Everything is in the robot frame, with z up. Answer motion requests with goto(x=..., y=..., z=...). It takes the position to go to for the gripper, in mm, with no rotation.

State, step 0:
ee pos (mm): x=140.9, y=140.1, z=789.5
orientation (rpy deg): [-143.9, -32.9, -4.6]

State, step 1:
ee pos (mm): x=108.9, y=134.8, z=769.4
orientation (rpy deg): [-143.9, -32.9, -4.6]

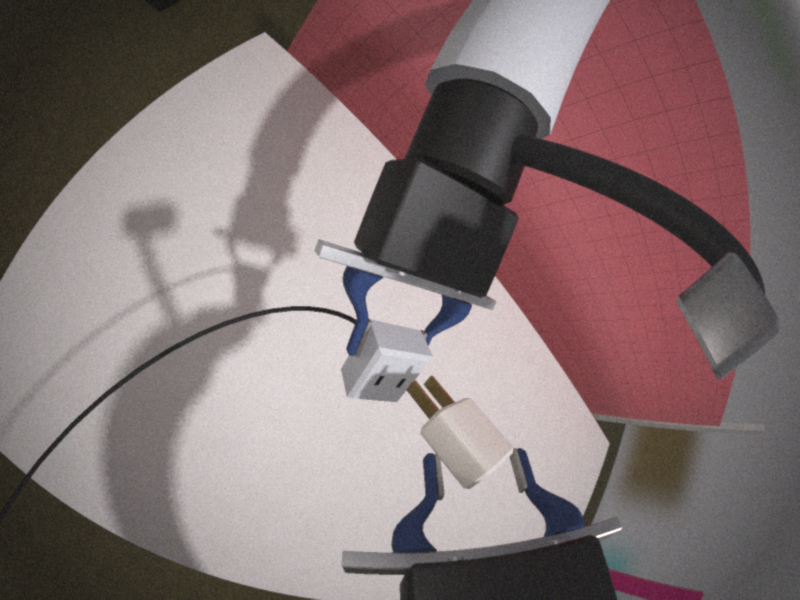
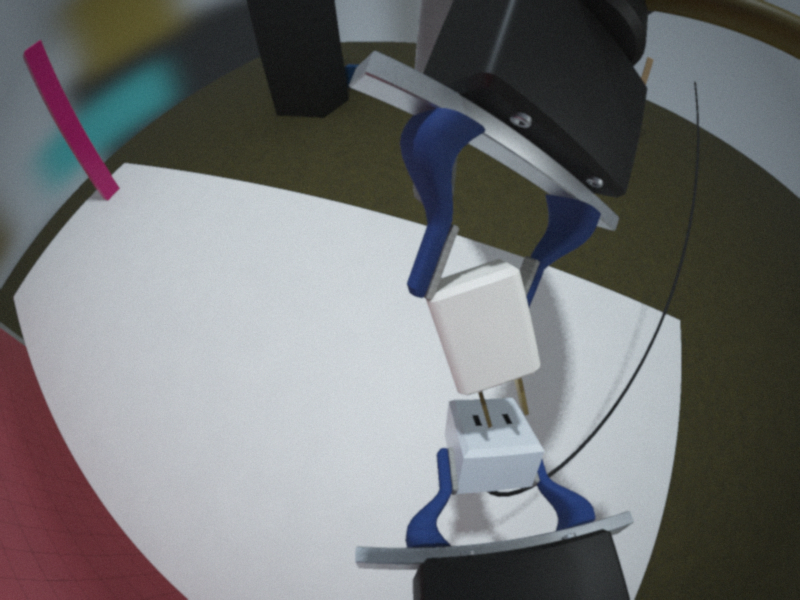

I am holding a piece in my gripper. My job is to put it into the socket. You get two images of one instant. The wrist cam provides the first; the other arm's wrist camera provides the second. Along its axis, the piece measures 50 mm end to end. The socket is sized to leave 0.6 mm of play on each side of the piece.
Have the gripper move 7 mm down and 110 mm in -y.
goto(x=108.9, y=24.8, z=762.4)

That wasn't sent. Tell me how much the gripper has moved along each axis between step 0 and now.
x=-32.0, y=-5.3, z=-20.1
